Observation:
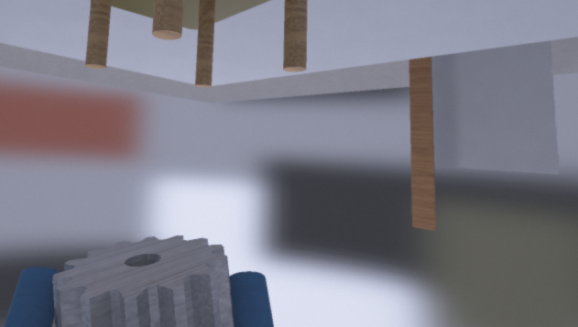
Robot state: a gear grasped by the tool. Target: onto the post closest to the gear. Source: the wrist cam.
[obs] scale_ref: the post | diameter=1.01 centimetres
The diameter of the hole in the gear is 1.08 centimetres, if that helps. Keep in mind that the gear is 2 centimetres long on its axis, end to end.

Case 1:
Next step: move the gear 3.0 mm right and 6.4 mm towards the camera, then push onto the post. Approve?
No. That move goes the wrong way. Swing the gear's back end 9° left, pivoting on its leading end. Shift the gear 3.0 mm right and 6.4 mm away from the camera. Then push it straight on.
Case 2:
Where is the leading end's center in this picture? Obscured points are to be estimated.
(142,259)
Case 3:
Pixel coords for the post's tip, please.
(167,35)
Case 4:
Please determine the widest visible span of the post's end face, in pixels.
30
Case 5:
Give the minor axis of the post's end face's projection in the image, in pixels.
9
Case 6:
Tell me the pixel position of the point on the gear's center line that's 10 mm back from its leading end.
(145,295)
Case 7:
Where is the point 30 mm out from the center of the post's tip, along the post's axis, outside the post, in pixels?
(161,123)
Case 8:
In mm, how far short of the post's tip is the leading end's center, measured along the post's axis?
70.8 mm
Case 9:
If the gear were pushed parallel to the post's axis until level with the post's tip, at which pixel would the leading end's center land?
(158,28)
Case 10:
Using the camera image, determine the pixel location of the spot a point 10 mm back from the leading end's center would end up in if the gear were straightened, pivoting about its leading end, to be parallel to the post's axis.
(140,295)
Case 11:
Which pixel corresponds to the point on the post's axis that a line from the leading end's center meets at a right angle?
(153,253)
